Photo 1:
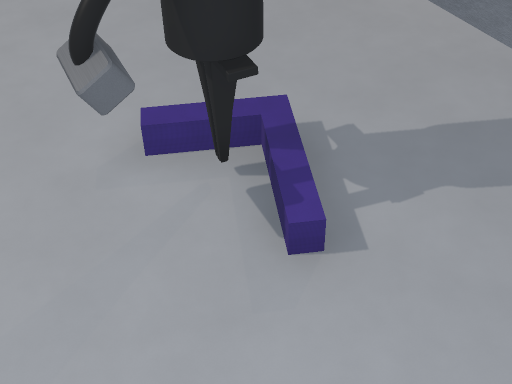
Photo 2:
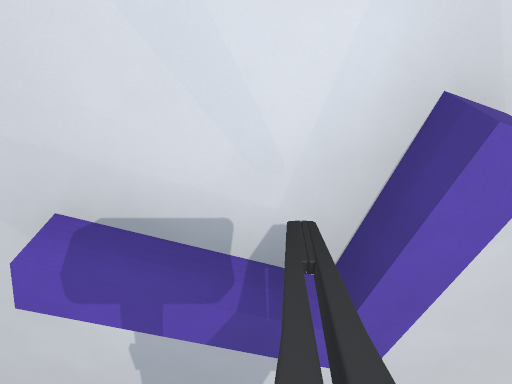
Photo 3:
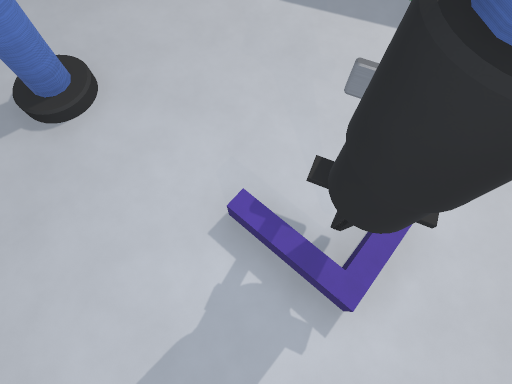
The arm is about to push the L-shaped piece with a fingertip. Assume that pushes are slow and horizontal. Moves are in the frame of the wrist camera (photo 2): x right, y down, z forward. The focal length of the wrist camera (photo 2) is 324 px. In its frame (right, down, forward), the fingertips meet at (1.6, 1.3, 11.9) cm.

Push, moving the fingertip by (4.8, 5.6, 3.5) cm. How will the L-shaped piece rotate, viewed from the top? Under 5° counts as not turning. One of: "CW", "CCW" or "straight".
CW

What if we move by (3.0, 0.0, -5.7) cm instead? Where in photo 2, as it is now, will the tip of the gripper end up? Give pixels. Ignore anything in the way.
(498, 257)

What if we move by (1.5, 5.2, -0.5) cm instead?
(344, 376)

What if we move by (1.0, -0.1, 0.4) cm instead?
(325, 222)

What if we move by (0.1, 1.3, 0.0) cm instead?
(304, 262)
